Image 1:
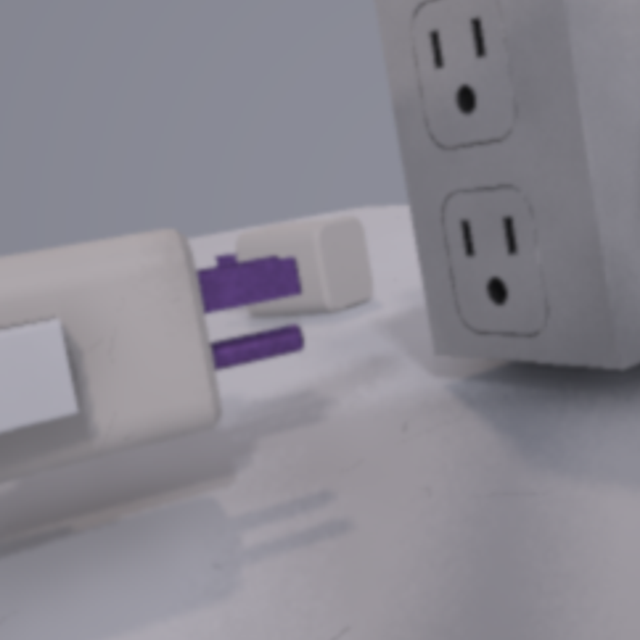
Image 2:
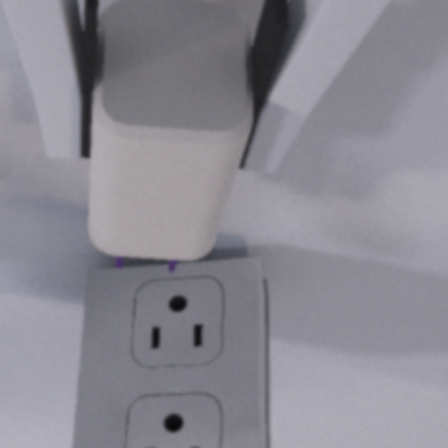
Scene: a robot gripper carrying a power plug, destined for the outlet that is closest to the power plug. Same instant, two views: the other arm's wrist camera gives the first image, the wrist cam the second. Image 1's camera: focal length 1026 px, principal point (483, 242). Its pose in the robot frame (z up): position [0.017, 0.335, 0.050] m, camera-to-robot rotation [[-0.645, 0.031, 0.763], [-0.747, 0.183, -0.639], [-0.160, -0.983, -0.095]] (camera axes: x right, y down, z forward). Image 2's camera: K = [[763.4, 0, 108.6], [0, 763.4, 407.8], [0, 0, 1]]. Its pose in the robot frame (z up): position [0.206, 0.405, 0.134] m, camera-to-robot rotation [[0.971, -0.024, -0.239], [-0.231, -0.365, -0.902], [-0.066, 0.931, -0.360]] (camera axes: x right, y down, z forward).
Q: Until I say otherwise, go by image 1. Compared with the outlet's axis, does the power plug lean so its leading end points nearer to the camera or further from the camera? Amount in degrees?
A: nearer, 17°

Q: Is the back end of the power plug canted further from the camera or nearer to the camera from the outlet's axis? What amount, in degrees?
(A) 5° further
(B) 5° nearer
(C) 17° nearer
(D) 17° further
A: D

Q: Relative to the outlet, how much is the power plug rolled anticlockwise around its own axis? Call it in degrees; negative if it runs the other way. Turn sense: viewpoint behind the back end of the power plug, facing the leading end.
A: 1

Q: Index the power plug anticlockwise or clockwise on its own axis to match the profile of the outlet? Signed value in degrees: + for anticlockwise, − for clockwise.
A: -1

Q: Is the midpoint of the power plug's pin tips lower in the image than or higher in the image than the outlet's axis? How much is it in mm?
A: higher, 1.9 mm

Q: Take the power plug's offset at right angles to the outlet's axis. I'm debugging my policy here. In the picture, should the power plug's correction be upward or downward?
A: Downward

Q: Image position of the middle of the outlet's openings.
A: (492, 262)

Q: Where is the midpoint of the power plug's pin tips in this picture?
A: (294, 303)

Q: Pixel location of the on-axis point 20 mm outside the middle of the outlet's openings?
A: (413, 283)

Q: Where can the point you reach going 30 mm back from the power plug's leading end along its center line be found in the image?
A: (109, 342)

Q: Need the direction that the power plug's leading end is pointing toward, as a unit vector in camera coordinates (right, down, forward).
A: [0.90, -0.18, 0.40]

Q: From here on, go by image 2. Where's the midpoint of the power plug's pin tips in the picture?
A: (145, 241)

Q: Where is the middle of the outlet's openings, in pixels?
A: (177, 321)

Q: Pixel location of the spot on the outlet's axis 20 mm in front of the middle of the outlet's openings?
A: (165, 287)

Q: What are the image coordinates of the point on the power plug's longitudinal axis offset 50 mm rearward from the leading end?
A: (170, 89)

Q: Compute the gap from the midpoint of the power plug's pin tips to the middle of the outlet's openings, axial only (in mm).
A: 45.4 mm

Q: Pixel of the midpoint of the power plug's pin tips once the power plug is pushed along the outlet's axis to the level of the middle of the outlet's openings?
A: (177, 326)

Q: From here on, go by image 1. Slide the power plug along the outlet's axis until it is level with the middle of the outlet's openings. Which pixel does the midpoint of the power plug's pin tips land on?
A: (490, 252)
